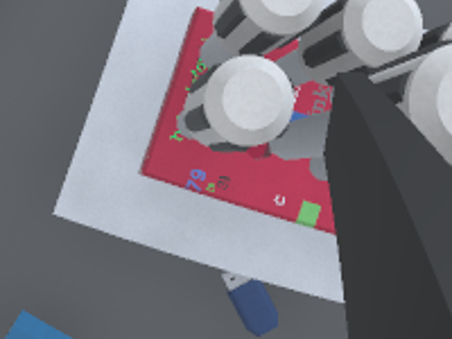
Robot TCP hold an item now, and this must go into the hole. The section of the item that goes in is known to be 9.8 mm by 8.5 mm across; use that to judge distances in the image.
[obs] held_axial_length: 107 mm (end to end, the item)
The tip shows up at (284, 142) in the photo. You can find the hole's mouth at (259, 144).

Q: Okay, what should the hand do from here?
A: Roll the item 19° clockwise, as seen from its tail end. Then guide it straight in.

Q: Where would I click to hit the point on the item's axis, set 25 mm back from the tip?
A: (310, 137)

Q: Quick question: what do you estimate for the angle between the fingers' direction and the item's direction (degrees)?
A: 37

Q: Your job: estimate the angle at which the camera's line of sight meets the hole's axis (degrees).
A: 12

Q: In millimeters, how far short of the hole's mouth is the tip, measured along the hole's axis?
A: Can't tell exactly from nearly end-on: about 23 to 49 mm. A look from the side would settle it.

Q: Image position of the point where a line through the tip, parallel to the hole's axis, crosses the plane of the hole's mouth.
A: (259, 144)

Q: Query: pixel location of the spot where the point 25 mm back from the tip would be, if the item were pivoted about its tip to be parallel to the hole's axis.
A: (308, 139)
